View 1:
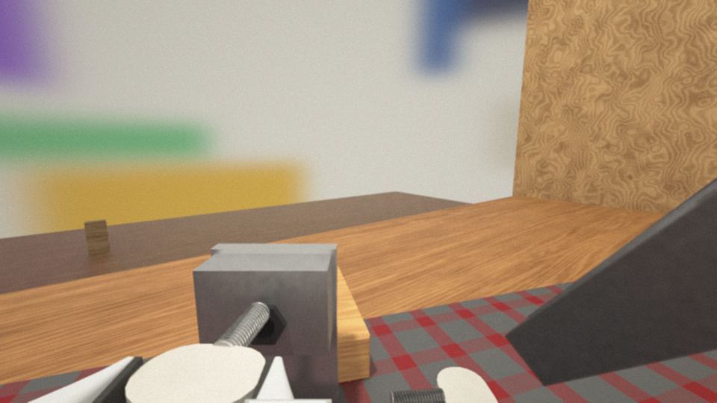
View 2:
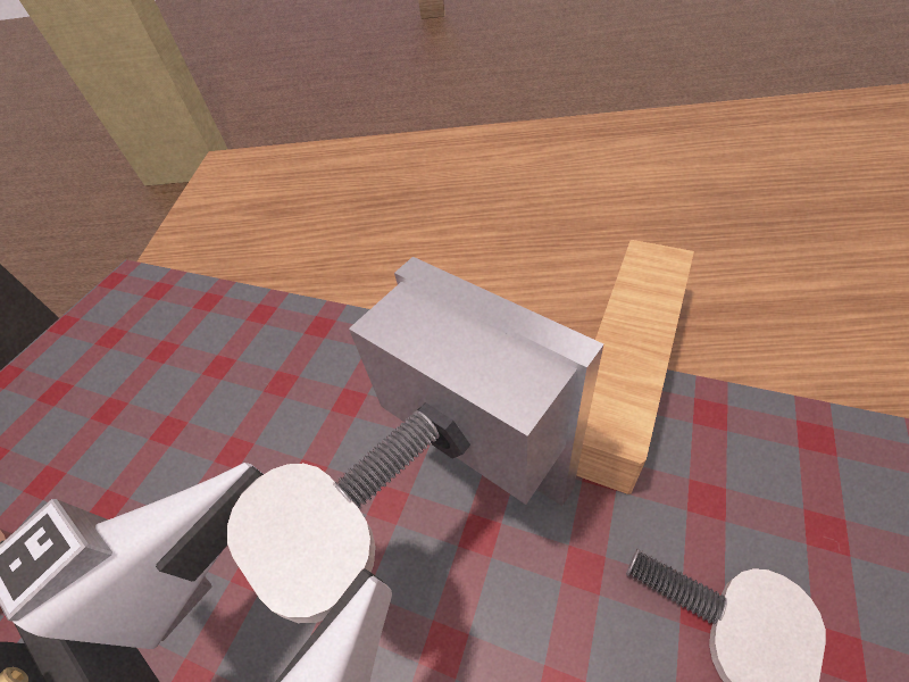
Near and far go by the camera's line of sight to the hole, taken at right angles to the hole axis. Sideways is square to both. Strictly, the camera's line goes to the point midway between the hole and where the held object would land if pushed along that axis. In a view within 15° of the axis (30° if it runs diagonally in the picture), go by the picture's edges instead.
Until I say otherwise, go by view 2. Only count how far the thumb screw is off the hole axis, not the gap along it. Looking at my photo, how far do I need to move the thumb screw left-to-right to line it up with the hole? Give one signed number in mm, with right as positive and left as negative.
+3.8 mm
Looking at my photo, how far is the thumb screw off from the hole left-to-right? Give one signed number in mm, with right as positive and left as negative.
-3.8 mm
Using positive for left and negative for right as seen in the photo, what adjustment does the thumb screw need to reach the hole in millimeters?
-3.8 mm
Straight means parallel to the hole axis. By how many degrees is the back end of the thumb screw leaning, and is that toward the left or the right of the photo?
7°, toward the left.
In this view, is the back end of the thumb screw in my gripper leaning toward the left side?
Yes
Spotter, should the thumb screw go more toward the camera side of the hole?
No
